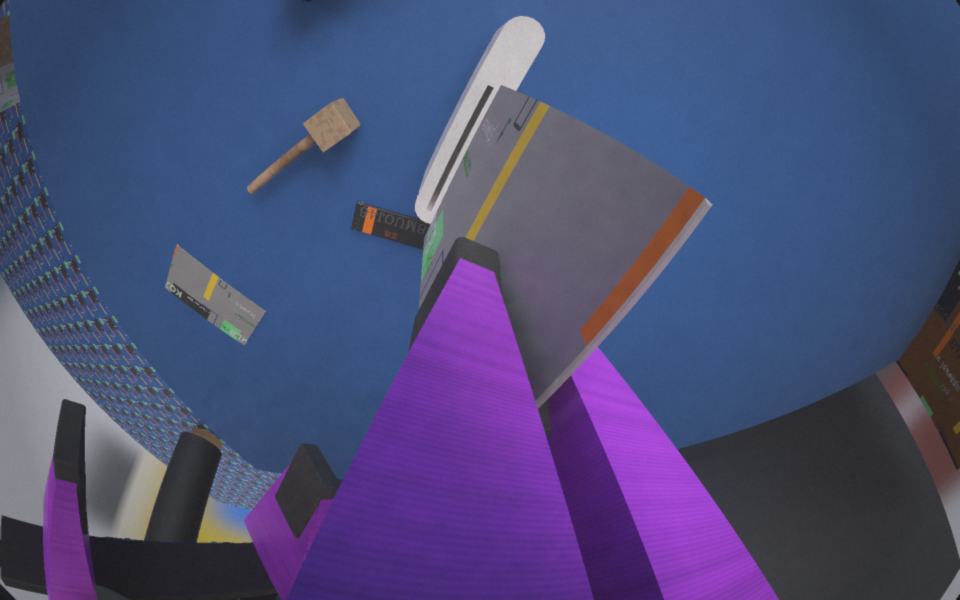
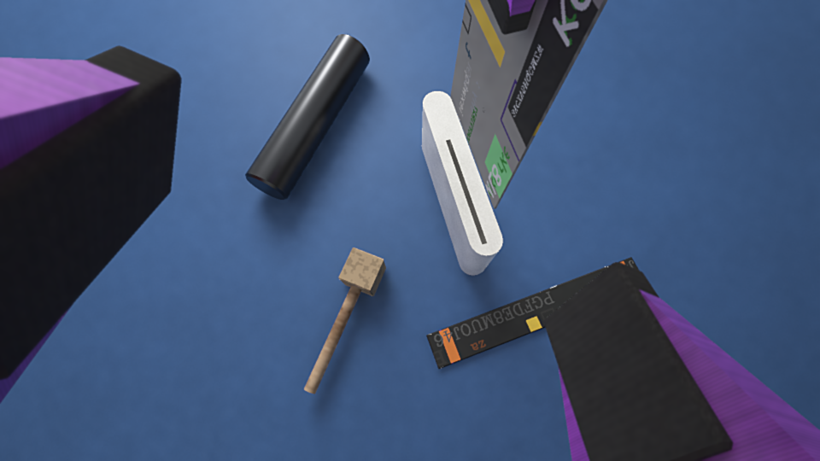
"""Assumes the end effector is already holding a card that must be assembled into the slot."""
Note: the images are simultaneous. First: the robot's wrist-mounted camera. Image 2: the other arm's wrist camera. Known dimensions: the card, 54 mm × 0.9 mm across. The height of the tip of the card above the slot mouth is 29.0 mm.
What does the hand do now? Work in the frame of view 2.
Swing the card's back end 3° toward the viewer, pivoting on its tip. Move the card 2.0 mm to the right and 3.1 mm toward the viewer. Then push it straight in.
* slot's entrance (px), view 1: (457, 150)
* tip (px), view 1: (460, 165)
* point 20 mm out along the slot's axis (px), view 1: (456, 166)
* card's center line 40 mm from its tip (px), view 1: (468, 223)
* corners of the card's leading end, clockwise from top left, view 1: (498, 88), (501, 90), (428, 235), (426, 234)
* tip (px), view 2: (471, 149)
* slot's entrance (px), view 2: (465, 189)
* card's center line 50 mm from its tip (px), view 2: (502, 41)
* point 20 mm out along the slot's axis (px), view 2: (471, 168)
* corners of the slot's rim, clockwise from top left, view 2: (445, 140), (450, 139), (487, 243), (482, 244)
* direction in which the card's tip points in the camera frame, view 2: [-0.01, 0.37, 0.93]
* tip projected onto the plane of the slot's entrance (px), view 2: (462, 182)
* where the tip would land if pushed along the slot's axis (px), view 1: (461, 142)
